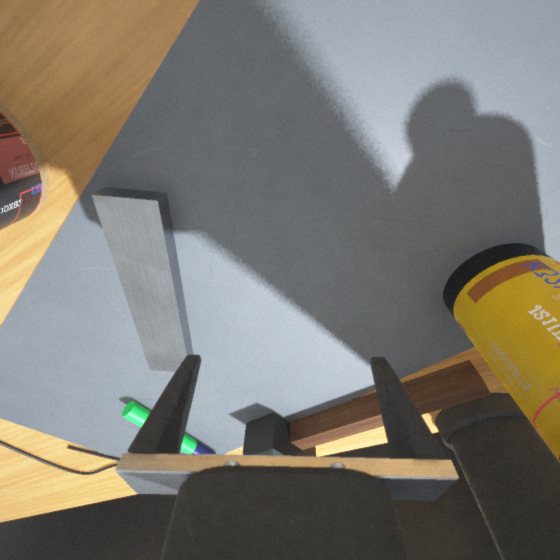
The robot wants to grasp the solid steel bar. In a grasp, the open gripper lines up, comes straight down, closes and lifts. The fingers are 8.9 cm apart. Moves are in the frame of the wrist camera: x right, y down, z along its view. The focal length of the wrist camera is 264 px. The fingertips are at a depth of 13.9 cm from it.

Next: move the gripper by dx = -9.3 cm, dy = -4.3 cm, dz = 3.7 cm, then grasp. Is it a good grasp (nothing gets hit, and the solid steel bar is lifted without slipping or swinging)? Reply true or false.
true

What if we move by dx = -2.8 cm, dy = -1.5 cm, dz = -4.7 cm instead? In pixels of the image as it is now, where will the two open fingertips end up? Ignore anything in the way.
(79, 354) and (335, 358)

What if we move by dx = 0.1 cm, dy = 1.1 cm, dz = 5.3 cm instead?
(224, 351) and (347, 352)

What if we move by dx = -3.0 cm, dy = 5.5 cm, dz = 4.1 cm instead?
(174, 420) and (305, 422)

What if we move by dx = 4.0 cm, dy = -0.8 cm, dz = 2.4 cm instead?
(276, 334) and (422, 335)
